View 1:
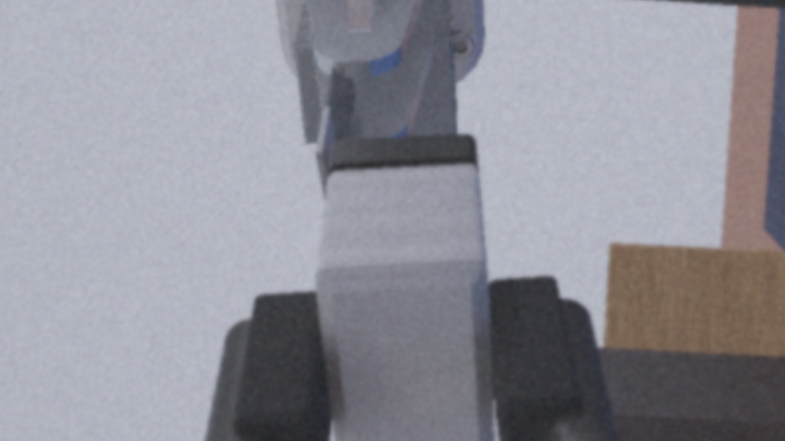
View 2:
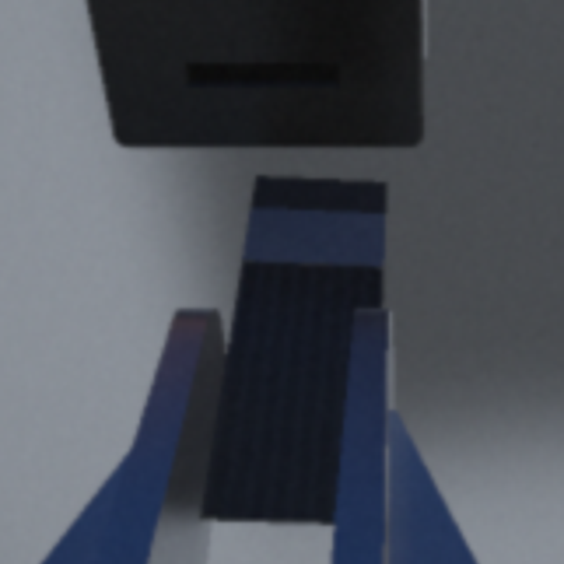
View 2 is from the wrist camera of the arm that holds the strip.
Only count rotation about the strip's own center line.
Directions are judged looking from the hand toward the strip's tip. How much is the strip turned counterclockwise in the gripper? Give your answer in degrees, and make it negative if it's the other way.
-4.0

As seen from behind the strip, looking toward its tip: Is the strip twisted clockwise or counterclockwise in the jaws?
clockwise

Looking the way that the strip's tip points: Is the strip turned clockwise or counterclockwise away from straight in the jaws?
clockwise
